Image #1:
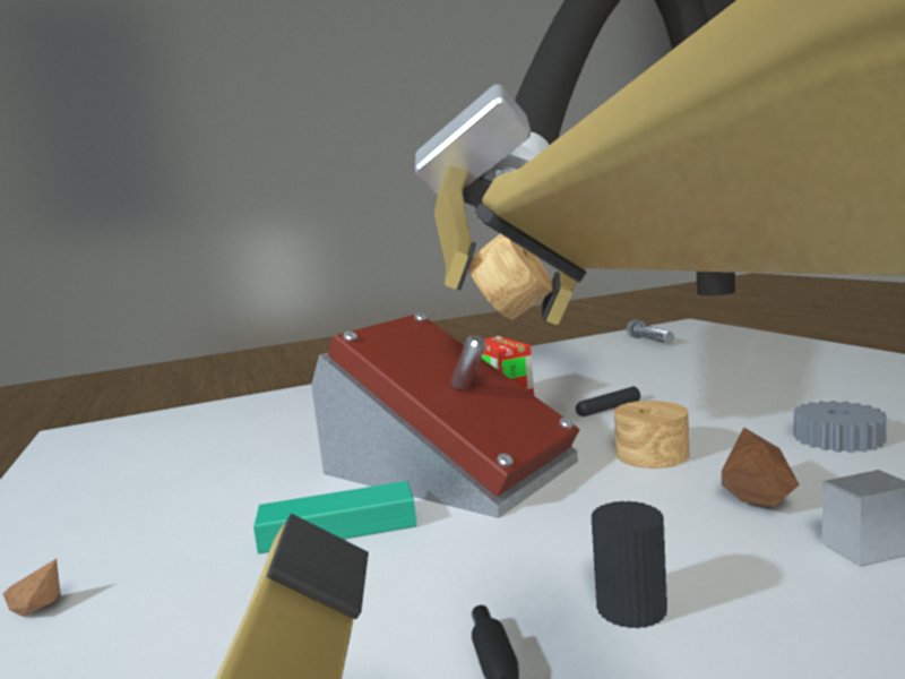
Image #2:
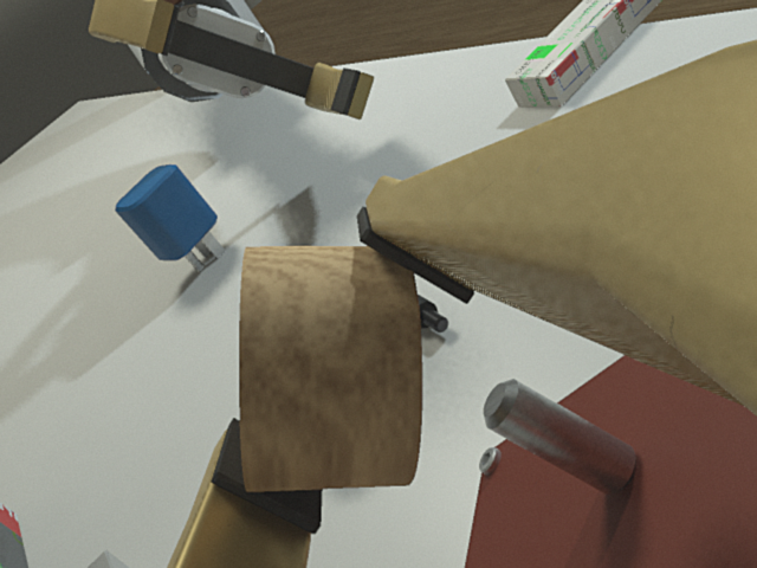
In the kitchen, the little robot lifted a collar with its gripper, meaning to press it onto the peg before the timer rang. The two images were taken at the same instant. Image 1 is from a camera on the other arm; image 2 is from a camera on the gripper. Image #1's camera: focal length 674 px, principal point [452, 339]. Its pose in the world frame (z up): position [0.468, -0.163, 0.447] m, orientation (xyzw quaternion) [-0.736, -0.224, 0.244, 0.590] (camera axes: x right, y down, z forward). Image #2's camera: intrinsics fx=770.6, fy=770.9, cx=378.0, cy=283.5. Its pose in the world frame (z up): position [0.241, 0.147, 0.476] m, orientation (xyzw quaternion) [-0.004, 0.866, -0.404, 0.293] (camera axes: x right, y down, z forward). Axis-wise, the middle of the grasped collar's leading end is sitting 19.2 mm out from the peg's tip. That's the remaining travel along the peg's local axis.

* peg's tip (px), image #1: [477, 339]
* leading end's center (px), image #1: [491, 289]
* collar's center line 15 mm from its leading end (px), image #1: [518, 268]
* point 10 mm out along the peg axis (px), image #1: [485, 319]
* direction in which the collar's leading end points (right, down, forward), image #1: [-0.75, 0.57, 0.34]
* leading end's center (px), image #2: [404, 363]
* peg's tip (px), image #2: [494, 399]
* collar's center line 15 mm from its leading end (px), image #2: [296, 366]
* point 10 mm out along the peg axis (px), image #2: [442, 370]
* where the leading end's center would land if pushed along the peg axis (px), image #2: [516, 426]
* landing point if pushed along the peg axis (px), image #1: [477, 325]
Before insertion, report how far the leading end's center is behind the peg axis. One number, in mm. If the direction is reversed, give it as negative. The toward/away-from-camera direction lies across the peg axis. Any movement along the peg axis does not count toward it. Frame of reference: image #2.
-12
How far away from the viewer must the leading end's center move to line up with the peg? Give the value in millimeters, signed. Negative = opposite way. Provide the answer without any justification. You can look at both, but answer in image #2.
12
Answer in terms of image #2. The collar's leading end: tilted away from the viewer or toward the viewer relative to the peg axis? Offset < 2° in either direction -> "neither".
toward
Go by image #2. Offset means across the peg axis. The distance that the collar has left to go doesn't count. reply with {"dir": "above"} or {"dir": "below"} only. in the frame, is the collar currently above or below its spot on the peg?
{"dir": "below"}
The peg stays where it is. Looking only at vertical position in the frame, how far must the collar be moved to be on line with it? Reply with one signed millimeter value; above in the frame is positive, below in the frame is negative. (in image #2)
+2 mm
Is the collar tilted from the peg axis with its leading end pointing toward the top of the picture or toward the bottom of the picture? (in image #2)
up
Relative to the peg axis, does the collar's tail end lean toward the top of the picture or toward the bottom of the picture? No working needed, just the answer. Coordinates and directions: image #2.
down
